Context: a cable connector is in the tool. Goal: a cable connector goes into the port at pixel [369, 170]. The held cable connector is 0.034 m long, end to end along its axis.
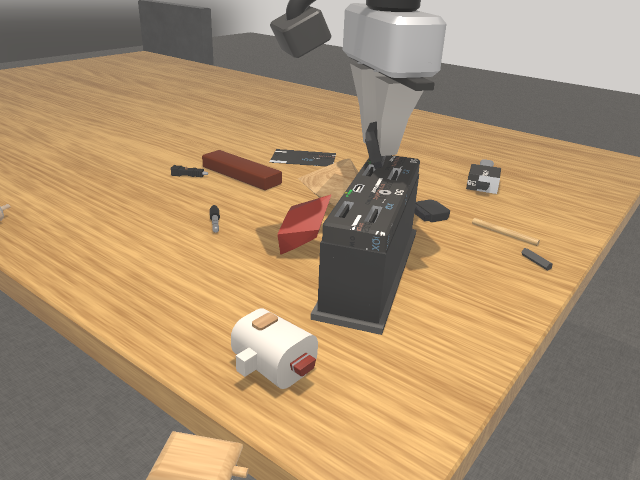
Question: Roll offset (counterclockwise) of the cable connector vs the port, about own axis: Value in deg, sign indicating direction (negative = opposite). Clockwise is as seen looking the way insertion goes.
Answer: +4
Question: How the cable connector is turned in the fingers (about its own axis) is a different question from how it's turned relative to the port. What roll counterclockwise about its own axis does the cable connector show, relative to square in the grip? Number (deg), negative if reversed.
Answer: -31
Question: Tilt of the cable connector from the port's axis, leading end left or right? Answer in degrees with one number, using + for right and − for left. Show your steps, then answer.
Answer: Leading end at [380, 161]
30 mm back along its center line: [372, 130]
If it were straight, that would be at [383, 129]
The difference has a component of 10.6 px left
At about 1.14 px/mm, that's 10.6 / 1.14 = 9.3 mm
Its top leans asin(9.3 / 30) = 18° that way, so its leading end points right
Answer: +18
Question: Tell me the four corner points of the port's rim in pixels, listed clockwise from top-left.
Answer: [369, 164], [377, 165], [370, 176], [361, 175]
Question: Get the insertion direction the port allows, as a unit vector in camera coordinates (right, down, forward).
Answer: [-0.04, 0.88, 0.47]
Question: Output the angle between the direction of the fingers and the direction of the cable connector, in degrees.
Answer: 18°
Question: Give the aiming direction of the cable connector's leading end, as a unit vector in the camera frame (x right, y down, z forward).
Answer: [0.28, 0.85, 0.45]
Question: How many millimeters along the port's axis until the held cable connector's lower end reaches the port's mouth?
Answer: 4.2 mm
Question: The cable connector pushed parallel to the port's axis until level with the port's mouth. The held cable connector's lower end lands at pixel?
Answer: [380, 166]
